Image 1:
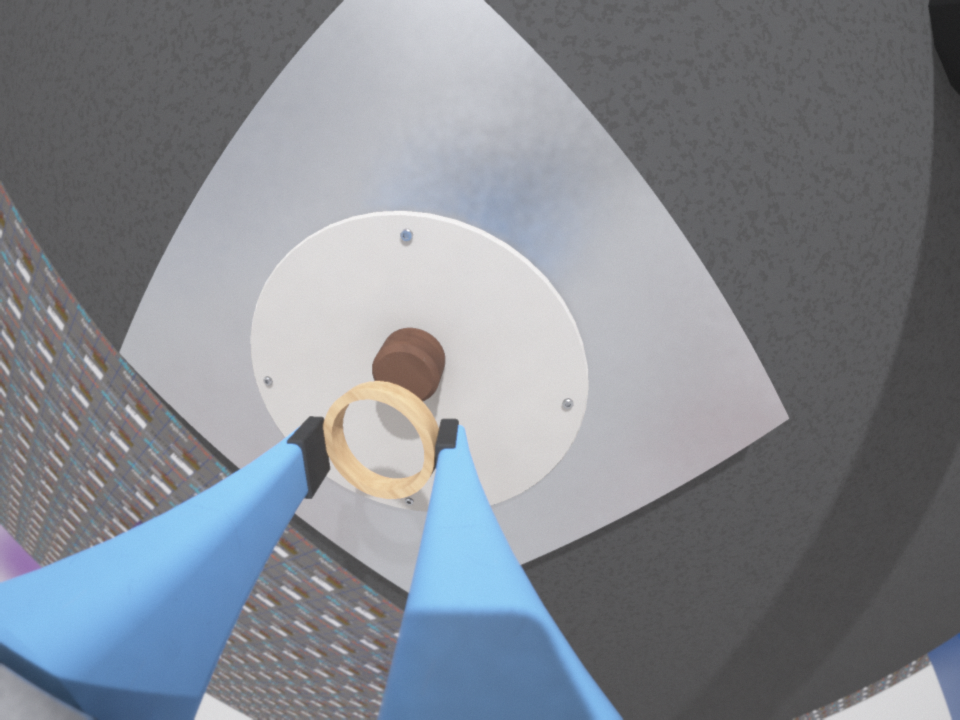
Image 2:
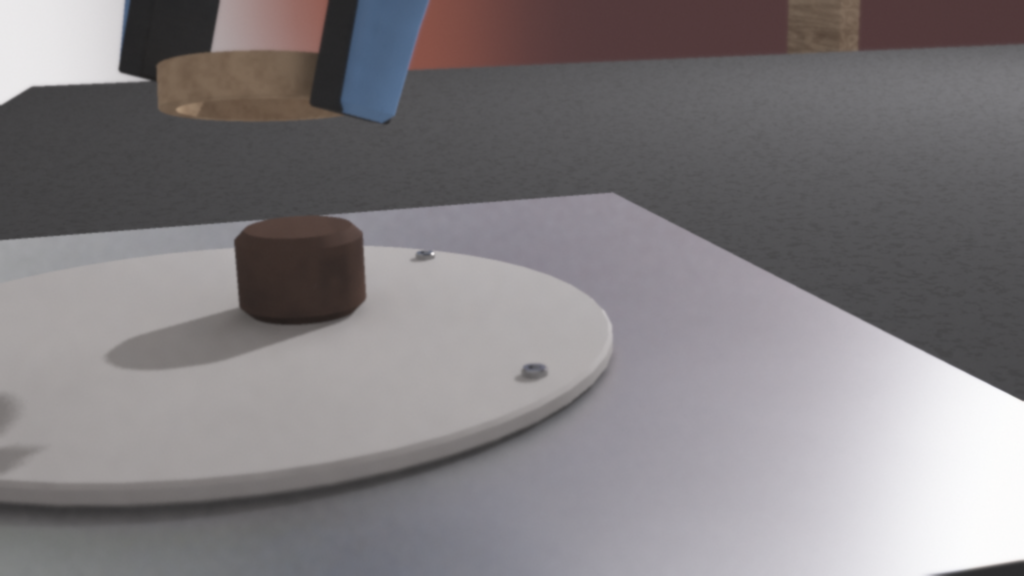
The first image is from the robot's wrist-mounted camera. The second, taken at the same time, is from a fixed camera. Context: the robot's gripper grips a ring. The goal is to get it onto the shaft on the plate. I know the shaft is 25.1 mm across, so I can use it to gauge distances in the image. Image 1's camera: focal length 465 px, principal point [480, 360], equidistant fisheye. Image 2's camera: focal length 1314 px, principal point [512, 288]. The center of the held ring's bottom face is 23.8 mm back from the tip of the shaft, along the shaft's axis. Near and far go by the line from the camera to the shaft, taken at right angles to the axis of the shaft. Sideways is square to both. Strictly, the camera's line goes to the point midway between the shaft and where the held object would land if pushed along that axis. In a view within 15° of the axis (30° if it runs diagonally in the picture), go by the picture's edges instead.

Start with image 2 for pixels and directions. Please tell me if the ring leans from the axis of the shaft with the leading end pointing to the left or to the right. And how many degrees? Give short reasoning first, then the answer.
Leading end at [263, 109]
10 mm back along its center line: [261, 56]
If it were straight, that would be at [259, 55]
The difference has a component of 2.0 px to the right
At about 5.48 px/mm, that's 2.0 / 5.48 = 0.4 mm
Its tail end leans asin(0.4 / 10) = 2° that way, so its leading end points to the left
So: Left, 2 degrees
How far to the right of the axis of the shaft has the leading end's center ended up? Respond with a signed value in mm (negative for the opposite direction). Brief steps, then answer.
Leading end at [263, 109], shaft at [298, 226]
Gap along the axis ≈ 23.8 mm
Pushed straight on, it lands at [272, 234]
Its miss has a component of 26.4 px to the left
Scale that way ≈ 5.24 px/mm
Offset = 26.4 / 5.24 = 5.0 mm
So: -5.0
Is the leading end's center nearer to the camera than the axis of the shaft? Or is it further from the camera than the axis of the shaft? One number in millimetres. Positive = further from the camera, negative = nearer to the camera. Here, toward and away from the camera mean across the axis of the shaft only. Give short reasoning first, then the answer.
Image 2: leading end at [263, 109], shaft at [298, 226]
Image 1: leading end at [386, 436], shaft at [403, 377]
Let g be the gap along the axis, d the offset away from image 2's camera, and s the offset to the right in image 2
s ≈ -5.0 mm
In image 2 it looks 22.1 mm out along the axis: 0.98 g + 0.21 d = 22.1
In image 1 it looks 2.7 mm across the axis (right is positive): -0.89 d + 0.45 s = 2.7
Solving: g = 23.7 mm, d = -5.6 mm
So: -5.6
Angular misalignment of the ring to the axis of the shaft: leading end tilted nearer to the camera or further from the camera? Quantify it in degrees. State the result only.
Nearer, 14 degrees
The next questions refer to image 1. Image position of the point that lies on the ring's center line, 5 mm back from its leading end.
[379, 443]
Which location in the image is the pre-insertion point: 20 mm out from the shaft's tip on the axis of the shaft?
[388, 410]
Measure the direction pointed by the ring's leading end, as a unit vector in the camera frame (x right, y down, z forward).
[0.22, -0.29, 0.93]
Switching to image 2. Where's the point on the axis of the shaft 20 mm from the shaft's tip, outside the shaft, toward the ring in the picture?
[291, 124]
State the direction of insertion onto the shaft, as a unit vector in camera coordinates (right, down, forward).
[0.02, 0.97, 0.26]
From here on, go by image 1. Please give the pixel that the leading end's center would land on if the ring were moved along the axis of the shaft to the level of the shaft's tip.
[403, 395]
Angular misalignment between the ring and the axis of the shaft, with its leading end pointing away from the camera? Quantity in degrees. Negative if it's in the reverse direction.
8
